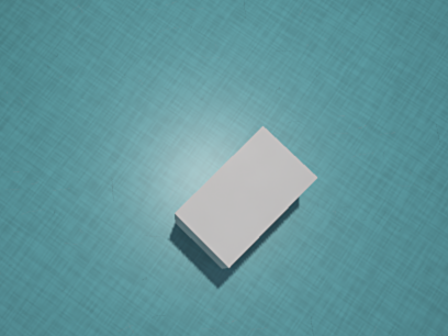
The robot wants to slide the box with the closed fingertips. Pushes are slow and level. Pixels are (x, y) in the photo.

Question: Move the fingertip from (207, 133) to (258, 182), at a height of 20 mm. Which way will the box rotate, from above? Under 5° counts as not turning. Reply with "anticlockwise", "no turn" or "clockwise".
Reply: clockwise
